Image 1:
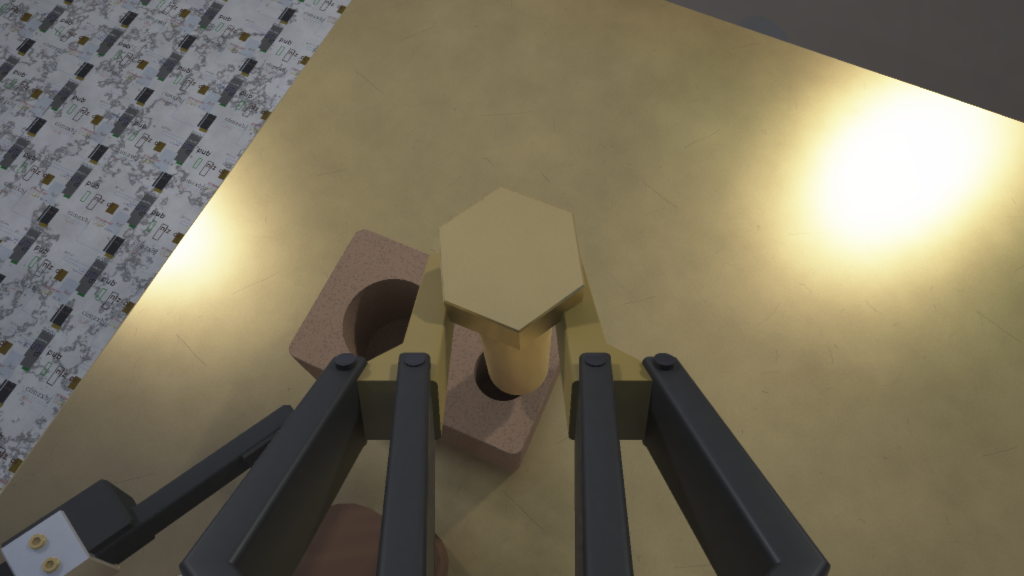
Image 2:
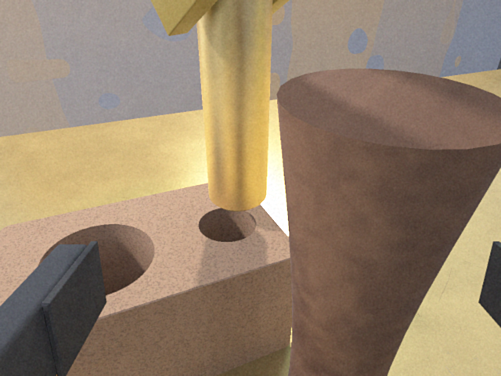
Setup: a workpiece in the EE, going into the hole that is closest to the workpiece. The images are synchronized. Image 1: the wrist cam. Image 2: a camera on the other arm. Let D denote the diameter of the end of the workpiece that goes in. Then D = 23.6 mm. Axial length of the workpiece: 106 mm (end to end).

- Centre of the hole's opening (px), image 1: (503, 372)
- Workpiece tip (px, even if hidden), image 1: (518, 366)
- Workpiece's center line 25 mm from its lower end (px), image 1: (516, 348)
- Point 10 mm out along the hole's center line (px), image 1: (503, 365)
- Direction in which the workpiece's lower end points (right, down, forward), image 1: [0.04, 0.36, 0.93]
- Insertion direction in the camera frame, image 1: [0.00, 0.37, 0.93]
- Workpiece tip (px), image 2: (238, 197)
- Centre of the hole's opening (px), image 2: (227, 223)
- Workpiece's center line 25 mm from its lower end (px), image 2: (236, 142)
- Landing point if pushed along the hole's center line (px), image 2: (238, 218)
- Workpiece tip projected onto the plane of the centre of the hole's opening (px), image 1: (517, 373)

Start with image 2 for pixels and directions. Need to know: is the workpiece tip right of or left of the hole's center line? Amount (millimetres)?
4 mm right

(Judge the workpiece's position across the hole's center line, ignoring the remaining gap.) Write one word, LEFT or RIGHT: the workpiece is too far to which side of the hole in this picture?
RIGHT

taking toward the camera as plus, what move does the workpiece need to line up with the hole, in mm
+4 mm

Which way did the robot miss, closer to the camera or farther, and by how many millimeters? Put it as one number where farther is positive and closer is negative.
+4 mm

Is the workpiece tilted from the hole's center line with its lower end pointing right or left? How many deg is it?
0.9 deg right

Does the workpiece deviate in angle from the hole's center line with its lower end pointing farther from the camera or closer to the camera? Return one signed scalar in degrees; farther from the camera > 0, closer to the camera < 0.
2.1
